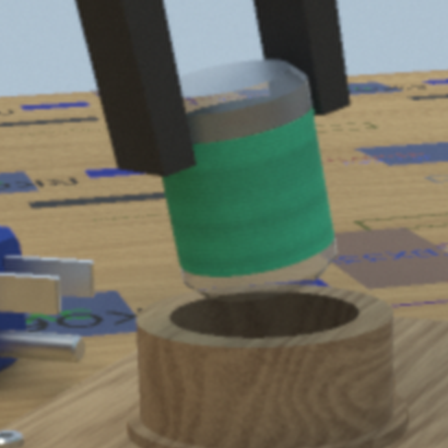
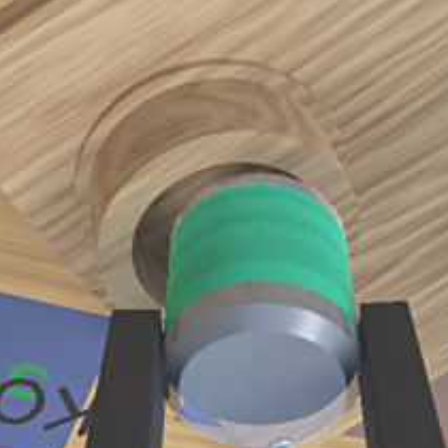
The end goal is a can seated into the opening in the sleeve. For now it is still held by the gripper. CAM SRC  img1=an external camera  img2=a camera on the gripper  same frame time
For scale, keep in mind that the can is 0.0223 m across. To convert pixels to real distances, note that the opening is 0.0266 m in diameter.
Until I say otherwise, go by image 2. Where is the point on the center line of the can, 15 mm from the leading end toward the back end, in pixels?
[260, 310]
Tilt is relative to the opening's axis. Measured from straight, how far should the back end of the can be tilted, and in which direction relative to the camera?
3°, away from the camera
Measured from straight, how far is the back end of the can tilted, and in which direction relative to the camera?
3°, toward the camera
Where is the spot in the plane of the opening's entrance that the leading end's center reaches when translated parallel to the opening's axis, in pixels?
[251, 218]
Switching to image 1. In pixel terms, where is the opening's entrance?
[264, 313]
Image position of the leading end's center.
[262, 277]
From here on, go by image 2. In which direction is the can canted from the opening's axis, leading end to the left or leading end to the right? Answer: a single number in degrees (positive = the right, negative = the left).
10
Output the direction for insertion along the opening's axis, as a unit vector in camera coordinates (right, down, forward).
[-0.18, -0.38, 0.91]
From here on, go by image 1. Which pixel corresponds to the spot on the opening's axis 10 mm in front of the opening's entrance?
[262, 243]
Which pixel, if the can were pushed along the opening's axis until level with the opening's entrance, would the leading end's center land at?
[262, 305]
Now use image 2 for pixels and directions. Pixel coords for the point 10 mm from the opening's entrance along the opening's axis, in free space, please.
[244, 292]
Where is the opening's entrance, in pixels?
[230, 245]
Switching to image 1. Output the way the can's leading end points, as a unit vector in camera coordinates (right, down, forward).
[0.19, 0.92, 0.34]
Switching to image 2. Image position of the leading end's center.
[258, 236]
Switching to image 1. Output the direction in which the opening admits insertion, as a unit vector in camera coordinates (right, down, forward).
[0.03, 0.97, 0.25]
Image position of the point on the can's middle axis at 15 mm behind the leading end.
[243, 177]
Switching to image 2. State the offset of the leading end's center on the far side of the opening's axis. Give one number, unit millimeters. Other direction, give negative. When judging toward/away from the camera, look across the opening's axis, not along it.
-3.3
